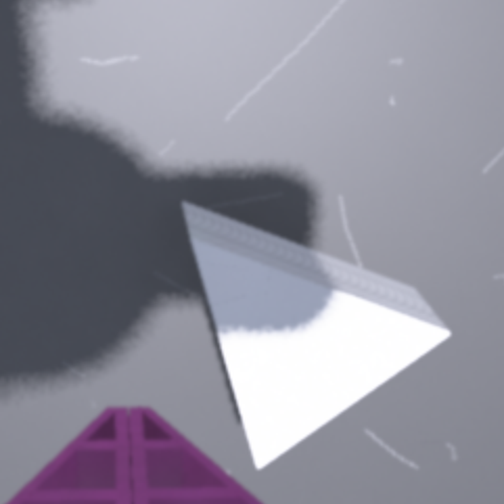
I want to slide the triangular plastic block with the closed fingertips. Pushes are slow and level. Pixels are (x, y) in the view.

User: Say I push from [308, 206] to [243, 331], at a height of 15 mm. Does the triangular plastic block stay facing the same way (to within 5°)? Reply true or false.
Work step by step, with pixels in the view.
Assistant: In the view, it goes mostly down.
The center of mass is at [289, 327].
The push's line passes left of the center of mass.
Pushing down, left of the center of mass, turns it counterclockwise.
Answer: false
